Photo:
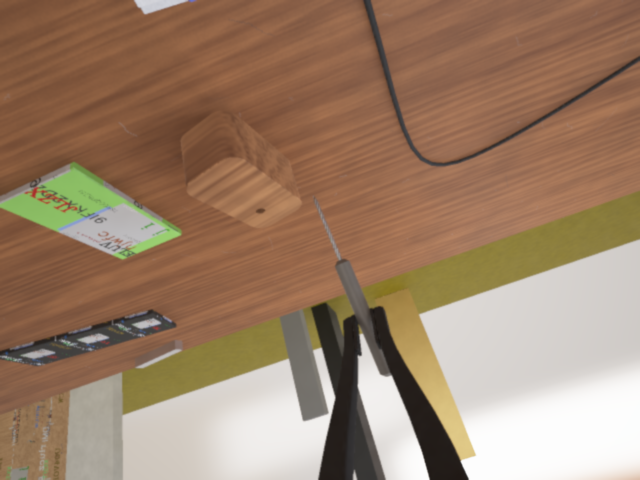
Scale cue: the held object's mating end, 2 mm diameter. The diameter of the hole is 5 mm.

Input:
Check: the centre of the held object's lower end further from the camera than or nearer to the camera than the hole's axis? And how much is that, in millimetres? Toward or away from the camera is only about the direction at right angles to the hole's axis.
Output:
Nearer, 8.8 mm
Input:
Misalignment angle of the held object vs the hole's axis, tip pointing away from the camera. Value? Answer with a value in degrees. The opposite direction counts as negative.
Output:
-20
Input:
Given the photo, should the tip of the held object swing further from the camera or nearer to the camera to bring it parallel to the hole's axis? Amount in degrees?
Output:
Further, 20°
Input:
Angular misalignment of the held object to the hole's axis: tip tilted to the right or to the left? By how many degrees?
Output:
Left, 7°
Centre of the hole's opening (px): (260, 211)
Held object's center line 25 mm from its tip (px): (331, 239)
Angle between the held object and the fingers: 61°
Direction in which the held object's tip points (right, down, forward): [-0.39, -0.92, 0.10]
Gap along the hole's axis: 4.8 mm
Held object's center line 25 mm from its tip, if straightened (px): (326, 236)
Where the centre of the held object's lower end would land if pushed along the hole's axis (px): (311, 188)
